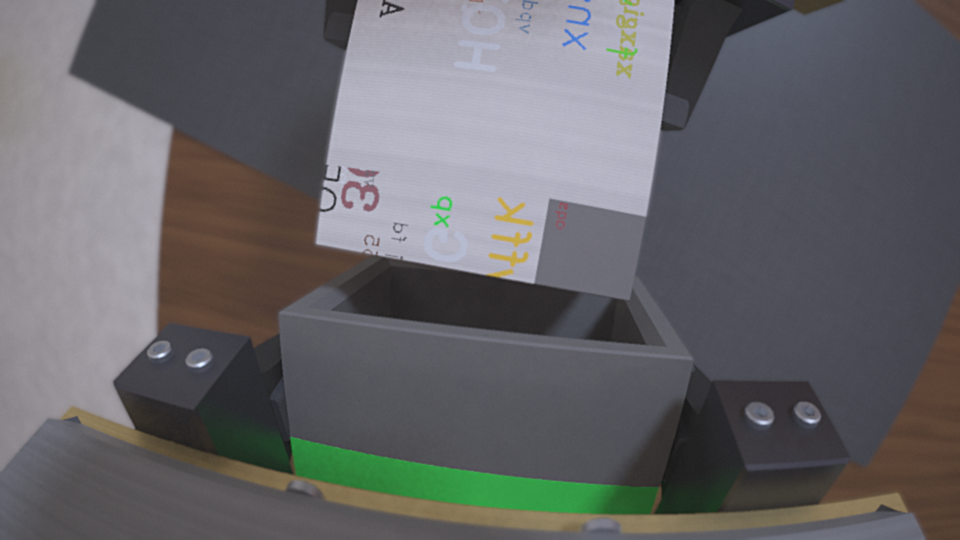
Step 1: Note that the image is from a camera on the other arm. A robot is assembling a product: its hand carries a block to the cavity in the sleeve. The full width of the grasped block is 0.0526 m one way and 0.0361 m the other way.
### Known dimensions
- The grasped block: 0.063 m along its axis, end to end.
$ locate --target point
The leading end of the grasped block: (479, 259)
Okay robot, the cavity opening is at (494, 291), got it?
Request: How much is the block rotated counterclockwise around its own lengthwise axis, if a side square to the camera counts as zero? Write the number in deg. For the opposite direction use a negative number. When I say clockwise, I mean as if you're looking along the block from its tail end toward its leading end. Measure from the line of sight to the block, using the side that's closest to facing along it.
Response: -5
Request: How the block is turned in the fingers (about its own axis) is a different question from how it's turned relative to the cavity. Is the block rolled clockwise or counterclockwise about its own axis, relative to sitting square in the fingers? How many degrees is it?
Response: clockwise, 5°
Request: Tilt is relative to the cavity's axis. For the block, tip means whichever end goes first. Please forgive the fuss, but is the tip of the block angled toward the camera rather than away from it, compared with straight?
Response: Yes
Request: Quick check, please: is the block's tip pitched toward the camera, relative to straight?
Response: Yes
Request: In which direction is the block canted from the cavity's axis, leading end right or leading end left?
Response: left
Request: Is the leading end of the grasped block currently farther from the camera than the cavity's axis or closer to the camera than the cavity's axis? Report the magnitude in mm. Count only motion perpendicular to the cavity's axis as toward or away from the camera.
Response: 0 mm
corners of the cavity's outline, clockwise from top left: (322, 305), (391, 257), (619, 280), (652, 341)
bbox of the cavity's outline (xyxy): [322, 257, 652, 341]
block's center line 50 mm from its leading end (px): (520, 13)
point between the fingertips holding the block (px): (503, 79)
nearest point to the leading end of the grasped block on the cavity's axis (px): (497, 260)
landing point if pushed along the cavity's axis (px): (477, 289)
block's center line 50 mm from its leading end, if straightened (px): (497, 3)
